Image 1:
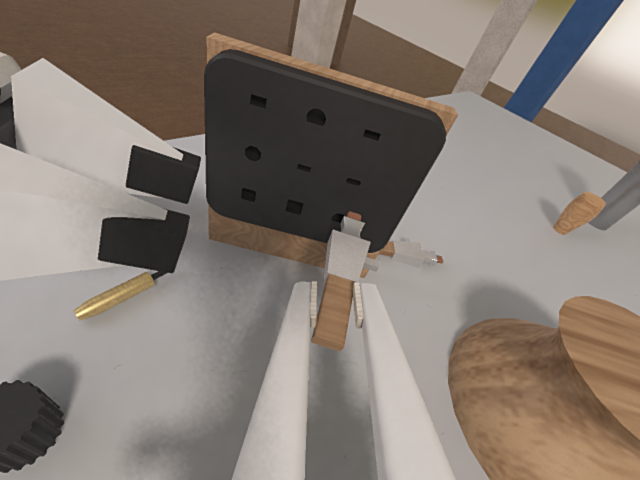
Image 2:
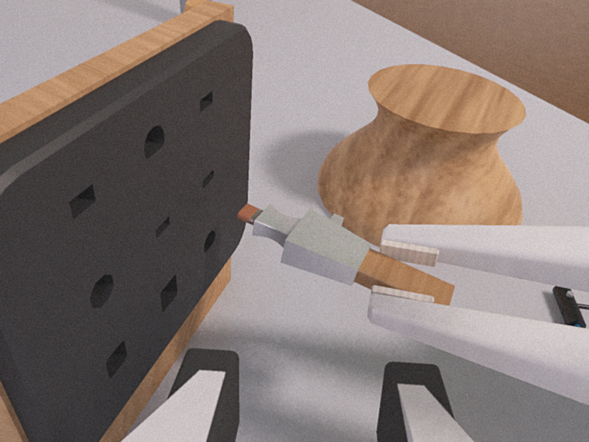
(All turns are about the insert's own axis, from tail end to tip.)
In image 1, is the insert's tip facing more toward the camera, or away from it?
away
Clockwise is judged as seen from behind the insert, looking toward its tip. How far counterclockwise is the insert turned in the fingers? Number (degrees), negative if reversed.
-12
